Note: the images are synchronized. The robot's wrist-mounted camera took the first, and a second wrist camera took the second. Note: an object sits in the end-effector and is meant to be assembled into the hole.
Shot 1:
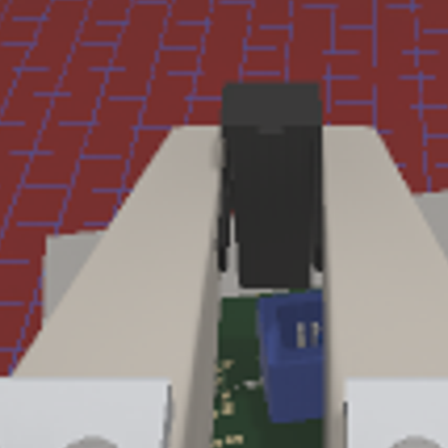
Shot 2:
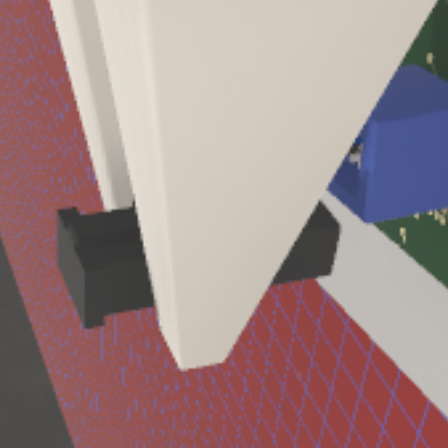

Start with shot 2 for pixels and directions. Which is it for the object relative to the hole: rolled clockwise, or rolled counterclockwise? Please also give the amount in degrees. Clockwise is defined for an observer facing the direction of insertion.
10 degrees clockwise

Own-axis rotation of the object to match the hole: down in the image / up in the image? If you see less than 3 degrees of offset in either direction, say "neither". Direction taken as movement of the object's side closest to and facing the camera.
up

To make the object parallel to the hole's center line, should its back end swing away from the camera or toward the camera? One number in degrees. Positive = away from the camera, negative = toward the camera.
1

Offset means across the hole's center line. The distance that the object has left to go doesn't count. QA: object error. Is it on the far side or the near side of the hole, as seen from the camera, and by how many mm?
Near side, 0.9 mm

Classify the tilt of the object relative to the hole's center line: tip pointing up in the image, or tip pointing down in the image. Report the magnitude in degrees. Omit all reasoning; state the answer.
2 degrees down

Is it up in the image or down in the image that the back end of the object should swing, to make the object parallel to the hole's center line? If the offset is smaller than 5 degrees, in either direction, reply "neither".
neither

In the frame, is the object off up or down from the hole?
down

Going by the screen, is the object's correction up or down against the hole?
The correction is up on the screen.
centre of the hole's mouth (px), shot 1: [317, 322]
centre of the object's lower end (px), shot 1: [276, 270]
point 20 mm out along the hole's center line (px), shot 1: [319, 201]
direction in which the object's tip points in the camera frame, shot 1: [0.00, 0.73, 0.68]
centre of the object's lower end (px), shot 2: [318, 226]
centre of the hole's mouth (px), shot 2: [338, 151]
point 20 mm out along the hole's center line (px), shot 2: [154, 186]
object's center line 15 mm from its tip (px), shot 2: [180, 250]
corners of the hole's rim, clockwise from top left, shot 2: [319, 104], [362, 136], [357, 201], [316, 166]
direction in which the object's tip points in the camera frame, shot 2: [0.97, -0.18, 0.17]
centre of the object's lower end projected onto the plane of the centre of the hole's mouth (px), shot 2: [353, 219]
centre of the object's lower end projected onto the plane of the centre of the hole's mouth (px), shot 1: [276, 291]
